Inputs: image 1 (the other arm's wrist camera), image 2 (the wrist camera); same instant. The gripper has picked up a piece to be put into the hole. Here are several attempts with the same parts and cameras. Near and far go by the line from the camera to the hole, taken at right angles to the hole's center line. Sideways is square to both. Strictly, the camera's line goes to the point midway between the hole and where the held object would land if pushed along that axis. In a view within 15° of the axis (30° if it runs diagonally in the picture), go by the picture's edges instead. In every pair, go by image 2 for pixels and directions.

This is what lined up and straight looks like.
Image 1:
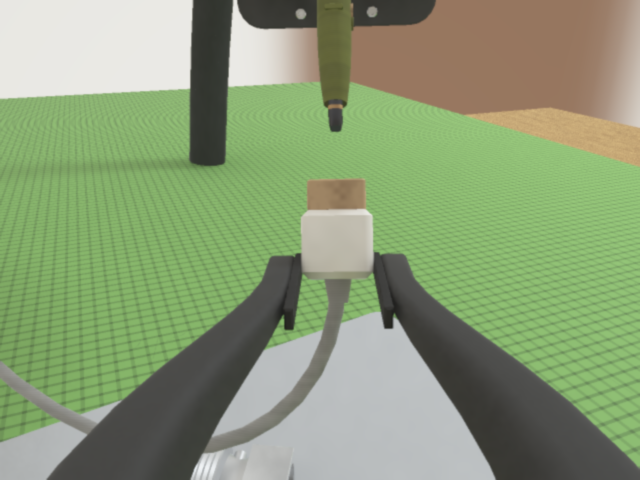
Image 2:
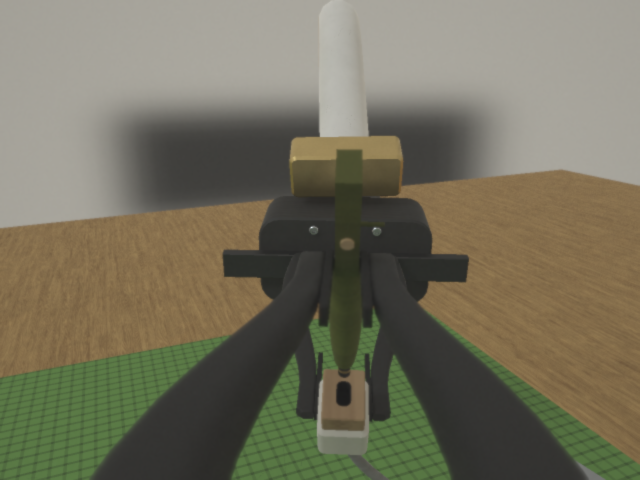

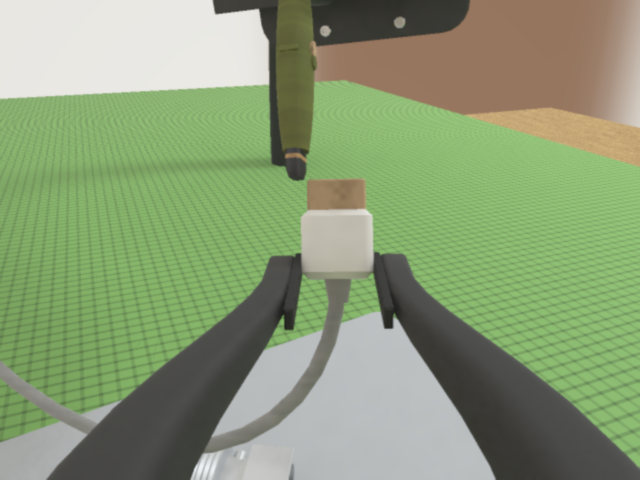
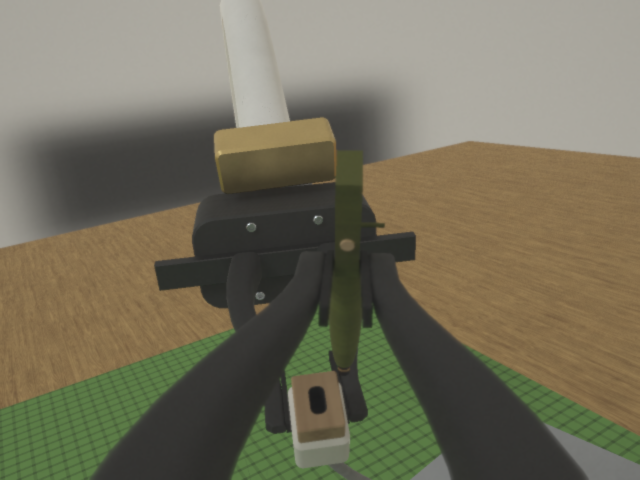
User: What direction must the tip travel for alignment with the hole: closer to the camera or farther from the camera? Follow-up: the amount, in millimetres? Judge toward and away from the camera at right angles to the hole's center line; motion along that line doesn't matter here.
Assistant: 11 mm closer

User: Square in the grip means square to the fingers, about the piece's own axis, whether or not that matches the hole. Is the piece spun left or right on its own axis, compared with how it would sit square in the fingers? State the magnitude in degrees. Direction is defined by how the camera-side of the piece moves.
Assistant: 0°

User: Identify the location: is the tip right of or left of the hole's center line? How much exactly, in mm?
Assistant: 8 mm right
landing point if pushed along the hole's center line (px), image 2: (343, 367)
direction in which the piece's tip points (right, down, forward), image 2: [0.01, 0.69, 0.72]

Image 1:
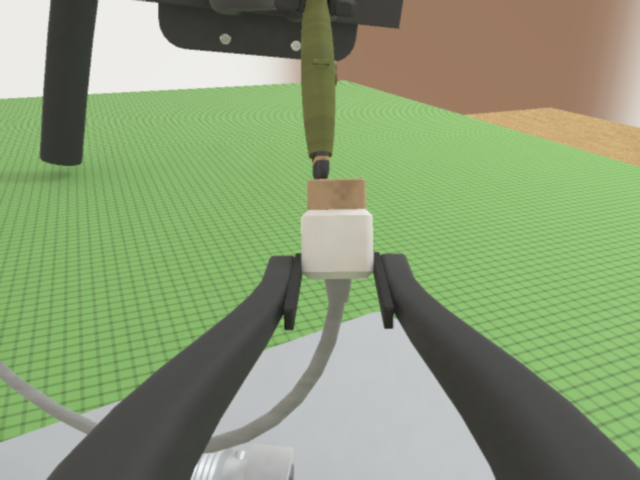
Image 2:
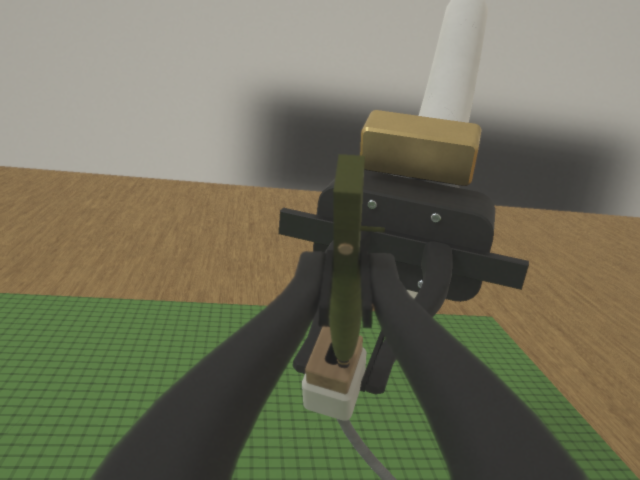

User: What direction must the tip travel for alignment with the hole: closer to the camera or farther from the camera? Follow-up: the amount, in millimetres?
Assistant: 4 mm farther

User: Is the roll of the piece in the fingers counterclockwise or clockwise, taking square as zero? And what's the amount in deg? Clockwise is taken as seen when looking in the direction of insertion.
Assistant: 4° clockwise

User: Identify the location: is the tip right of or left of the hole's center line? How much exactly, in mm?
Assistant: 3 mm right
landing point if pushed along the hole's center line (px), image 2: (344, 363)
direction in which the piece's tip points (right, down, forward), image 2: [0.01, 0.65, 0.76]

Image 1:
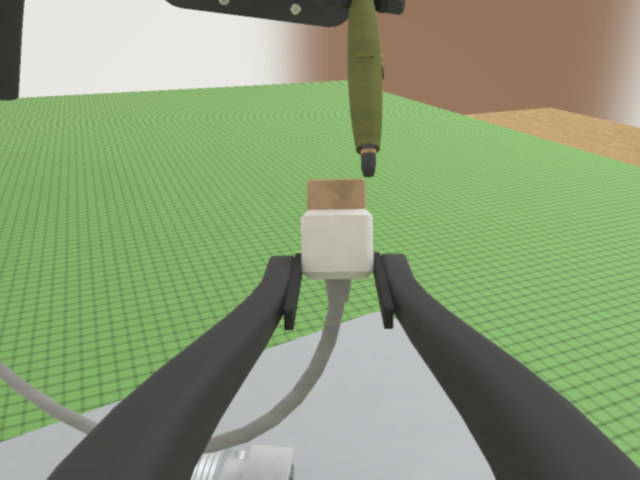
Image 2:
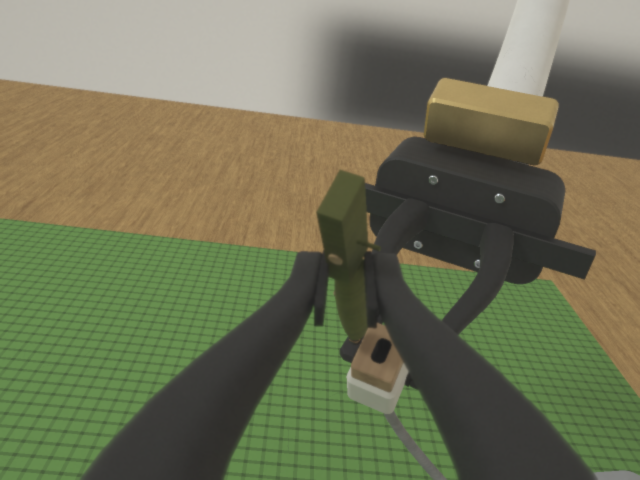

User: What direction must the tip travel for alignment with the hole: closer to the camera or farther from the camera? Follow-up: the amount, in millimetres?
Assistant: 4 mm closer

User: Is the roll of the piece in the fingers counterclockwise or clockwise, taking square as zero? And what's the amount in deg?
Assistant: 23° clockwise

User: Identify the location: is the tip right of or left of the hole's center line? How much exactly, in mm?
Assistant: 8 mm left
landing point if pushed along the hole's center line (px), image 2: (358, 340)
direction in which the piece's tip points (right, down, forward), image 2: [0.10, 0.51, 0.86]

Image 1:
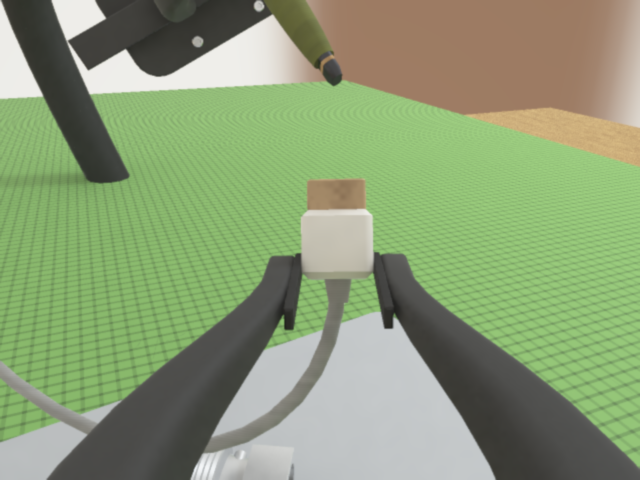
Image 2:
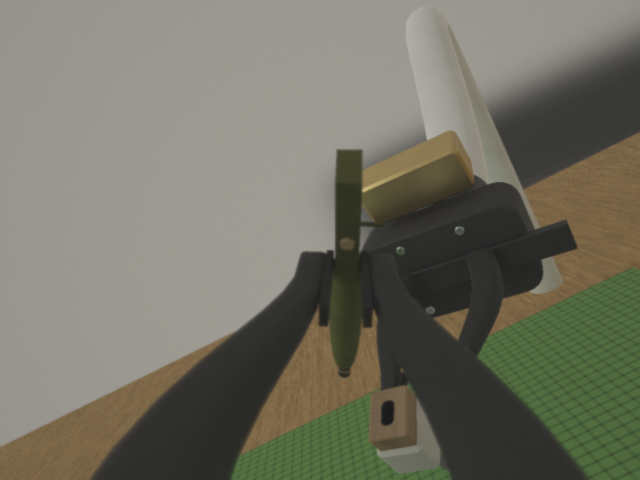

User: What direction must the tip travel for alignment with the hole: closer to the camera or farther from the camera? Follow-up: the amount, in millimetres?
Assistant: 1 mm closer

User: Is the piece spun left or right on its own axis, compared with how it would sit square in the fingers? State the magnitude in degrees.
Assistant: 0°

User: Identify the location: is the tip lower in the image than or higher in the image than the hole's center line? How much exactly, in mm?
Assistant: 0 mm
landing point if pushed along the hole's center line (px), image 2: (385, 410)
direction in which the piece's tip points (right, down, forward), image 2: [0.01, 0.70, 0.71]

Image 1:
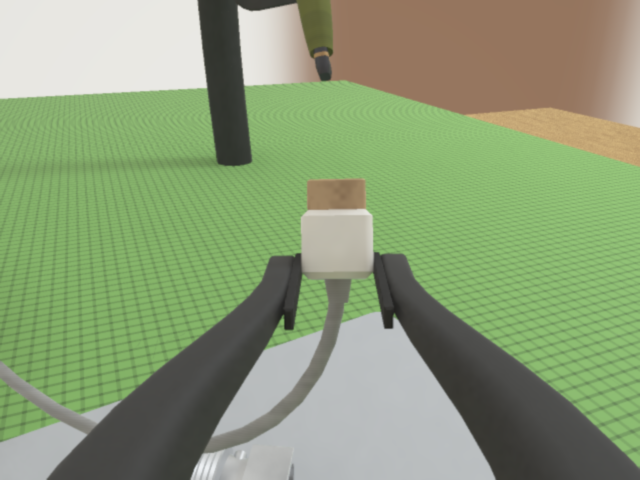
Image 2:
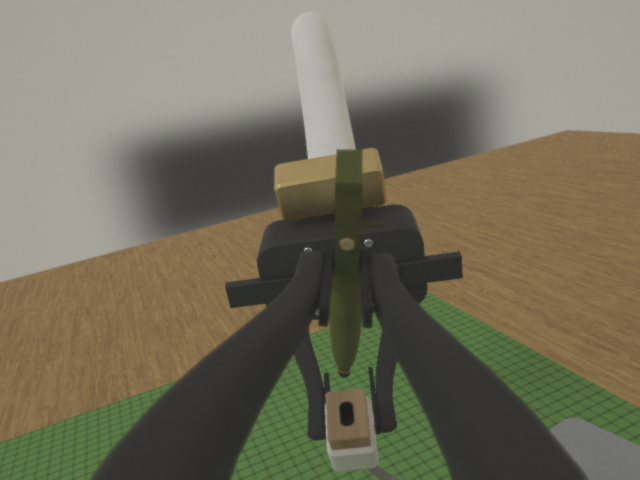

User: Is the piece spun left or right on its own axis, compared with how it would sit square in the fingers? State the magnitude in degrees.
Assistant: 0°

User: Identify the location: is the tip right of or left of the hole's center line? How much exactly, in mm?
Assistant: 3 mm right
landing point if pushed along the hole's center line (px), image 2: (354, 412)
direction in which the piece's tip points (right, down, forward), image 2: [0.01, 0.70, 0.71]
